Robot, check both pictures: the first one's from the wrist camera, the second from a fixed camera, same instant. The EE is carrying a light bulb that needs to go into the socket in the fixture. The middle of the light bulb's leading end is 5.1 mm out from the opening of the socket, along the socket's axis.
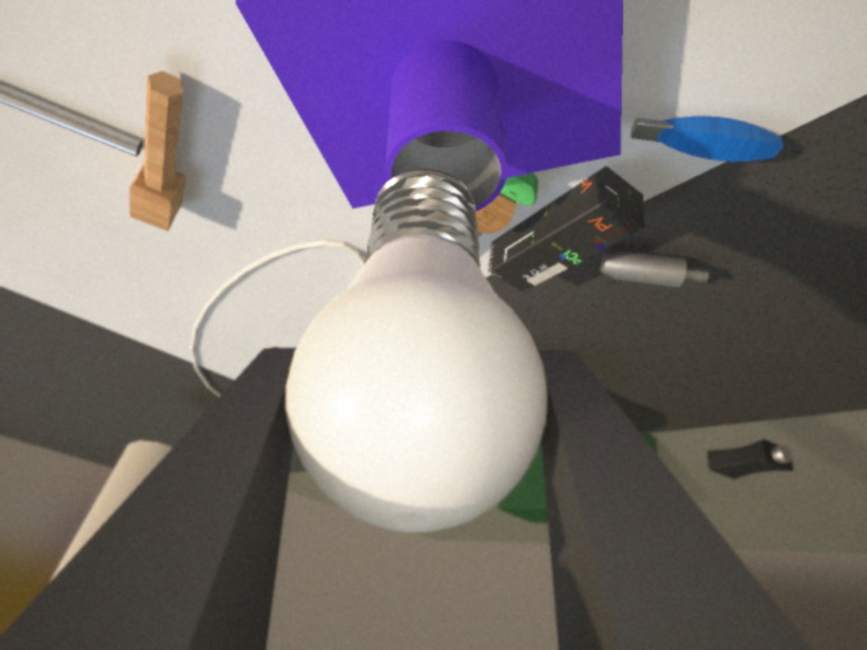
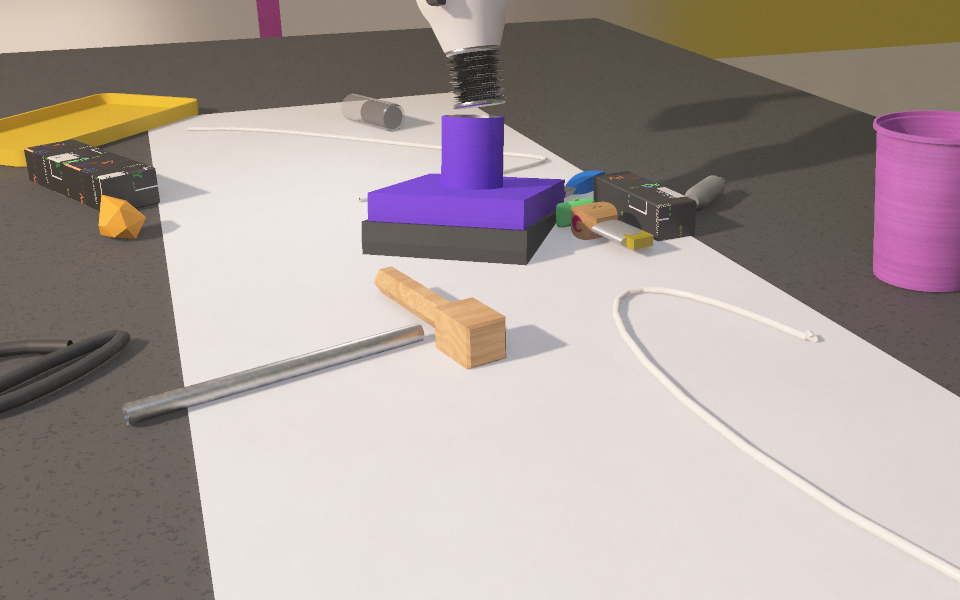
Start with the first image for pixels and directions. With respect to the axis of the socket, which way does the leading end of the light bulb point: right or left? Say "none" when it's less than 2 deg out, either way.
none
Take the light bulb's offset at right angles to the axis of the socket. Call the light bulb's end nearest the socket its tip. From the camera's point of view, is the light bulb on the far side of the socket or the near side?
The far side
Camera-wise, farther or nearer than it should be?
Farther
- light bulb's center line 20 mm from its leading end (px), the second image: [474, 62]
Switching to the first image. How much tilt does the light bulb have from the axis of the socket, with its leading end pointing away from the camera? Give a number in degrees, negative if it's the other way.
9
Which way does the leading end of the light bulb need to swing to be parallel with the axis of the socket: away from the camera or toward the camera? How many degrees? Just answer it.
toward, 9 deg
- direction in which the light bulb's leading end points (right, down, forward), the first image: [0.02, -0.74, 0.67]
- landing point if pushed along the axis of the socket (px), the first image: [425, 196]
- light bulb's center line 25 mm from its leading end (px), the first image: [422, 280]
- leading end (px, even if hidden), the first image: [425, 210]
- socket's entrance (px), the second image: [473, 116]
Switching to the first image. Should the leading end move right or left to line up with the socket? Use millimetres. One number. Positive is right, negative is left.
5
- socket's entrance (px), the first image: [446, 175]
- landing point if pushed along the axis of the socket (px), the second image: [479, 117]
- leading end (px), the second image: [479, 106]
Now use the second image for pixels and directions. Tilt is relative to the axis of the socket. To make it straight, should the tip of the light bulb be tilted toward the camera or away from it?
The tip should be tilted 4° away from the camera.
